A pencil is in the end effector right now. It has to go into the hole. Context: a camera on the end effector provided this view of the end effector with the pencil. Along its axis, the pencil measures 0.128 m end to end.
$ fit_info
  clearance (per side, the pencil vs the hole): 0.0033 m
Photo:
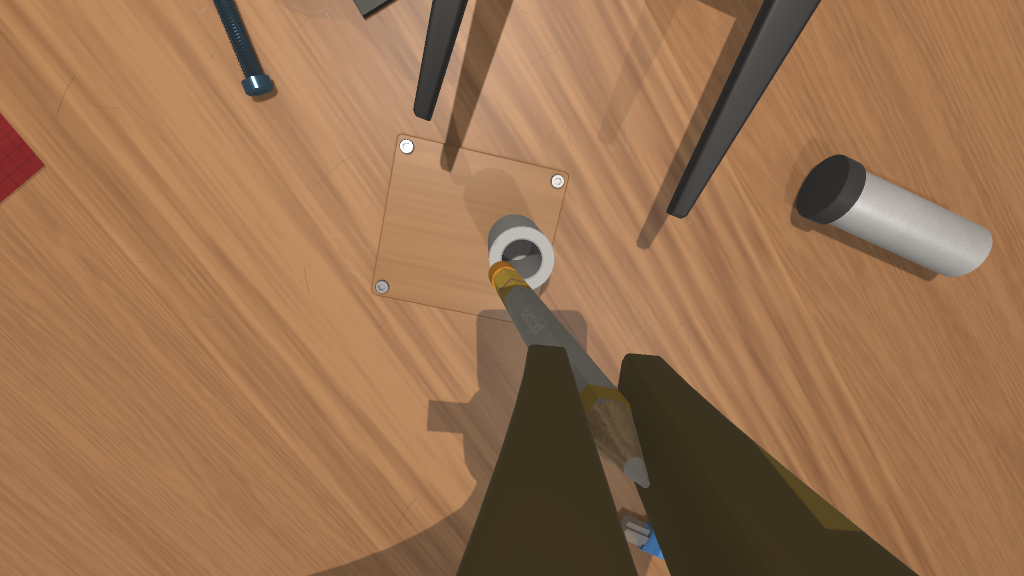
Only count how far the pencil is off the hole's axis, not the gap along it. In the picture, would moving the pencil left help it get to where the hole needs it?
No
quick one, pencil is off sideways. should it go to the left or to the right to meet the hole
to the right
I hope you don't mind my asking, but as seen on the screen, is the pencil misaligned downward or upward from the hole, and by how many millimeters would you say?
Downward, 0.7 mm
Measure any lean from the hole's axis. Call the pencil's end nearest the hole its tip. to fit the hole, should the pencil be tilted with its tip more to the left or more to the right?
right
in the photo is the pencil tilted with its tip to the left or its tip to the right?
left
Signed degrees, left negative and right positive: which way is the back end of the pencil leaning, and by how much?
+6°
